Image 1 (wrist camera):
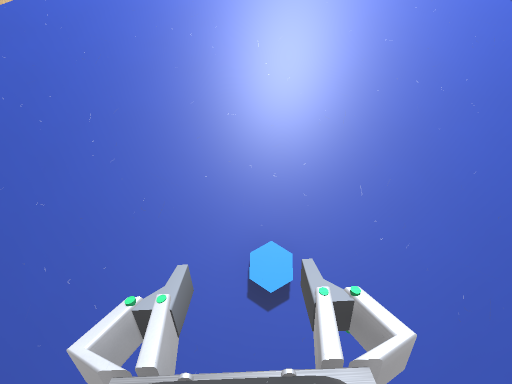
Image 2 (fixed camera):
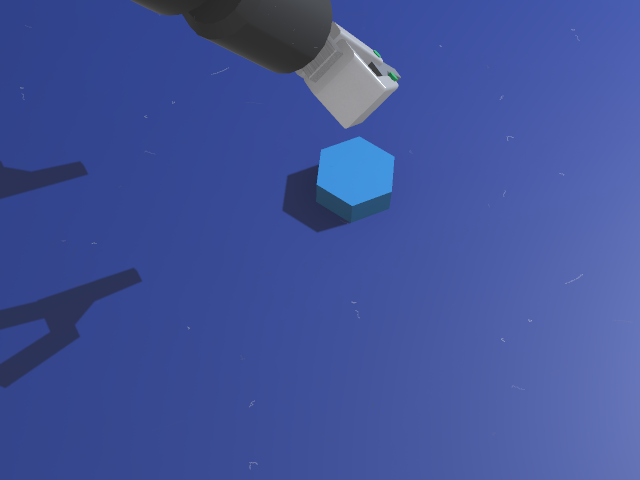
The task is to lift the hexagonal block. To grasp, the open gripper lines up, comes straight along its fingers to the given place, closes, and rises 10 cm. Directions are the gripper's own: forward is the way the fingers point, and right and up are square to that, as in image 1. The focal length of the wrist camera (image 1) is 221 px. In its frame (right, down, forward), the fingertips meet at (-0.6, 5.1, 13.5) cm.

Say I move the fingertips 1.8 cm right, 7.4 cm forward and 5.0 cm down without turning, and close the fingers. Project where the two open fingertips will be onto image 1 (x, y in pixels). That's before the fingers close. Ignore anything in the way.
(236, 258) and (303, 255)

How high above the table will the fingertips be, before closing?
1.9 cm

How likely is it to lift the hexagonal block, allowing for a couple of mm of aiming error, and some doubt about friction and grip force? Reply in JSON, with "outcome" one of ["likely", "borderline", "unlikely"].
{"outcome": "likely"}

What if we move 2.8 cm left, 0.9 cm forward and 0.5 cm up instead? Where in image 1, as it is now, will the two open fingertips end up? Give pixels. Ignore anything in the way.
(150, 263) and (254, 258)

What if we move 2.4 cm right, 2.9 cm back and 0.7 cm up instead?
(224, 310) and (365, 304)

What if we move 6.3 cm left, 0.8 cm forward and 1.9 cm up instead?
(86, 249) and (195, 244)

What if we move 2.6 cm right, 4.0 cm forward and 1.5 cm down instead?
(239, 252) and (323, 248)

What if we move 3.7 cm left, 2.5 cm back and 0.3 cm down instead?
(107, 323) and (237, 317)

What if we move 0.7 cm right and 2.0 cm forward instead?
(208, 255) and (305, 251)

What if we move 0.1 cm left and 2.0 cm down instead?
(194, 300) and (298, 295)

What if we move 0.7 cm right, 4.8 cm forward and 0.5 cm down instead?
(215, 237) and (298, 233)
